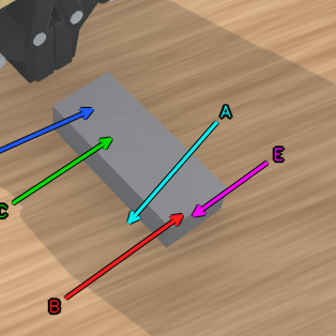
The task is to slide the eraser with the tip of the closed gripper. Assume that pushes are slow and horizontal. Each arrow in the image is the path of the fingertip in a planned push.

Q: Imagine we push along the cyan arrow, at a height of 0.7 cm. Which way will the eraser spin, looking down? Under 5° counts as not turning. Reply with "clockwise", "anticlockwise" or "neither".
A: clockwise
